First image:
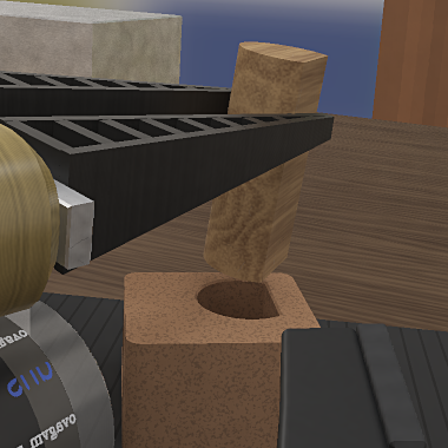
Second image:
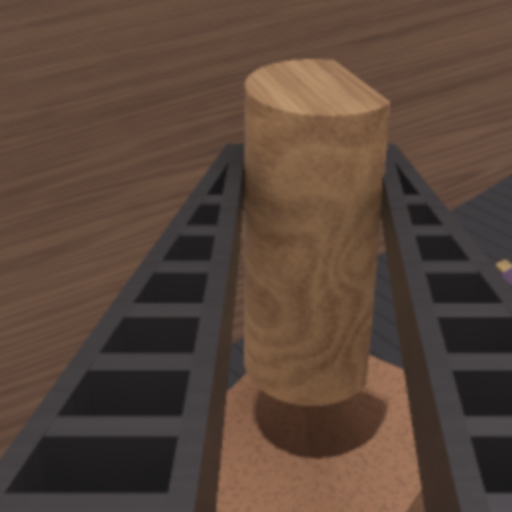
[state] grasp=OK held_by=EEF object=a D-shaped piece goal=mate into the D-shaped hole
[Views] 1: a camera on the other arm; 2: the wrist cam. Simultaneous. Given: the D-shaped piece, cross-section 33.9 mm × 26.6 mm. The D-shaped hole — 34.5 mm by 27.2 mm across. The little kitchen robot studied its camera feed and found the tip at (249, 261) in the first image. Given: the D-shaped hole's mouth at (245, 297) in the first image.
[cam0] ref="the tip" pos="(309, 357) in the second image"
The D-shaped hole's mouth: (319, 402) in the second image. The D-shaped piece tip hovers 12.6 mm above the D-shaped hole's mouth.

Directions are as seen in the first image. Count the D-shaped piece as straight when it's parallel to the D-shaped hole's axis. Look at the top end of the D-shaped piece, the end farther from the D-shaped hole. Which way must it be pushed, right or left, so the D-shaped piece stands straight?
Left
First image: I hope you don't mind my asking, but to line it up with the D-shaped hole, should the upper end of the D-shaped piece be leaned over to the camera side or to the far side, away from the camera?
Far side
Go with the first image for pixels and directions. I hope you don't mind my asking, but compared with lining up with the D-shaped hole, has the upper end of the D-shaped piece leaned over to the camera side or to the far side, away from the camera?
Camera side
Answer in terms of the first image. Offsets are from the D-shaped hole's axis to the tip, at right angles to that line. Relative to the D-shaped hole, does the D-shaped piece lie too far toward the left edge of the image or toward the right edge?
It lies too far toward the right edge.
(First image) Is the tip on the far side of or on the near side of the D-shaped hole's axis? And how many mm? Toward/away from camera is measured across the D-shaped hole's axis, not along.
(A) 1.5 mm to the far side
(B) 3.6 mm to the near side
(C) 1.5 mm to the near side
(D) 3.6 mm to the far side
D
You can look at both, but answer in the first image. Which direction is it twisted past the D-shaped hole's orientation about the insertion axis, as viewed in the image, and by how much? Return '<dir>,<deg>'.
clockwise,30.7
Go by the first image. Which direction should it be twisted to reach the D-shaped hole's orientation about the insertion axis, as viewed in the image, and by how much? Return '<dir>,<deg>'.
counterclockwise,30.7
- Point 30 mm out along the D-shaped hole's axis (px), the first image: (250, 217)
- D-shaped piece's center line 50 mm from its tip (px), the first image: (275, 128)
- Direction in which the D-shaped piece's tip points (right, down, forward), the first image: [-0.17, 0.95, 0.27]
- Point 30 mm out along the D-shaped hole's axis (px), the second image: (311, 312)
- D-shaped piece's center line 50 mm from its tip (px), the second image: (316, 189)
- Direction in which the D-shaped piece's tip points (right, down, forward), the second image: [-0.03, 0.91, 0.40]
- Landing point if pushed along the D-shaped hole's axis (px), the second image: (312, 393)
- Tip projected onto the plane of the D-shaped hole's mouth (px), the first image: (247, 293)
